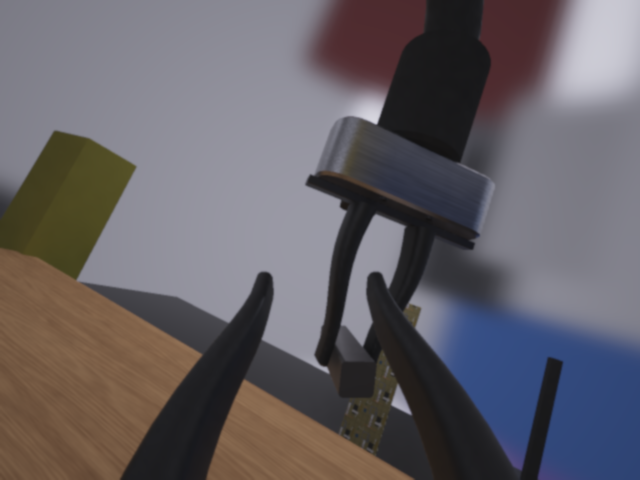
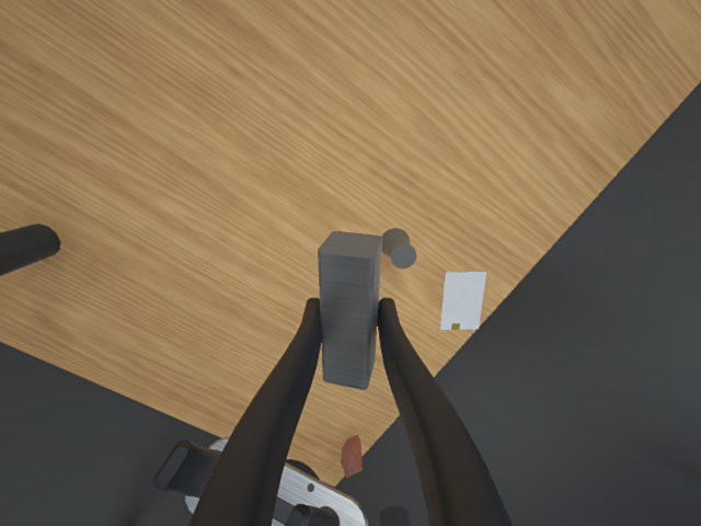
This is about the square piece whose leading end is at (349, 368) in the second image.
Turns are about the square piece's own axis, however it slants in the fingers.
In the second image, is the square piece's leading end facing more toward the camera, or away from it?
Away
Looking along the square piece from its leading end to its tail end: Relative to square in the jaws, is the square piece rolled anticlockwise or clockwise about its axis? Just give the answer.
Anticlockwise
